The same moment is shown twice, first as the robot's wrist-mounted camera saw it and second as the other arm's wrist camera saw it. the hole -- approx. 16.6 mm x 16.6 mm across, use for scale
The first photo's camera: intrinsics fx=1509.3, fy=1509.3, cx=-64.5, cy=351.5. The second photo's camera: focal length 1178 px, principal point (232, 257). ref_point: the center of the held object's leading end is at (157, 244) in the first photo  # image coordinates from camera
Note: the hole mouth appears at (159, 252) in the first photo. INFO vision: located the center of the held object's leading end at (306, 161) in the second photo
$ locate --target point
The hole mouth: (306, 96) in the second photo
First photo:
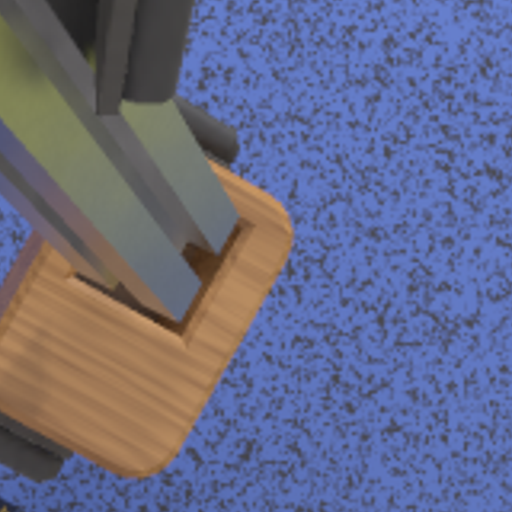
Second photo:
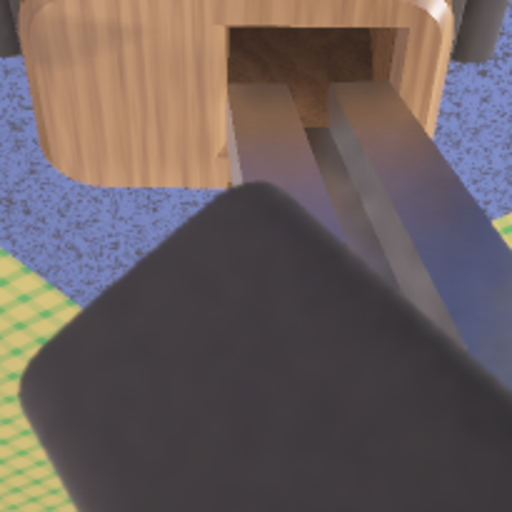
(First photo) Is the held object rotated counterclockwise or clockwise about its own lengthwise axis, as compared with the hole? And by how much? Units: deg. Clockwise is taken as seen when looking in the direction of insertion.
0°
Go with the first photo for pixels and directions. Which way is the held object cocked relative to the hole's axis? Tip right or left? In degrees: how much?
Right, 25°
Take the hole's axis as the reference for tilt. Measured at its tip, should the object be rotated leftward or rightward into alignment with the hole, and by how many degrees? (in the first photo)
Leftward, 25°
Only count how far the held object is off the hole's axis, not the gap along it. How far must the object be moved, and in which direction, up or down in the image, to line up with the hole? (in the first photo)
1 mm down
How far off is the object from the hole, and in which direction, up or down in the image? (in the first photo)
1 mm up
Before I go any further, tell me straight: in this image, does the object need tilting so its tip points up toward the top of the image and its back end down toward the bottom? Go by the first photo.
Yes
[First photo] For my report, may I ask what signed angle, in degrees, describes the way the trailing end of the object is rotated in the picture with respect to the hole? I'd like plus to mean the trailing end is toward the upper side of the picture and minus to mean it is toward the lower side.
+17°
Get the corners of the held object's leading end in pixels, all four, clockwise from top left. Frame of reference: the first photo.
(135, 168), (239, 215), (179, 322), (77, 271)
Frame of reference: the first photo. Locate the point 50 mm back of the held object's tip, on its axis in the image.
(33, 86)
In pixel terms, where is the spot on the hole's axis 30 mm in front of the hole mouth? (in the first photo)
(215, 254)
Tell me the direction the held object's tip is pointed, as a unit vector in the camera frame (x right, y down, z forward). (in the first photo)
[0.36, 0.23, 0.90]
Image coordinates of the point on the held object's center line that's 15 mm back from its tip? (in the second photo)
(325, 215)
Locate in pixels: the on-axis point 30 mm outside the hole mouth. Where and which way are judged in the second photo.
(314, 343)
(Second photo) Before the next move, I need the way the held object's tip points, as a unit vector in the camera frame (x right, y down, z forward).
[-0.04, -0.37, 0.93]
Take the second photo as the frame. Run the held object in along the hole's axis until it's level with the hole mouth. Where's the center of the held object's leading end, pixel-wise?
(304, 75)
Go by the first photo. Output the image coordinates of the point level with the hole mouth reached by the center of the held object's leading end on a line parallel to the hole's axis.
(138, 244)
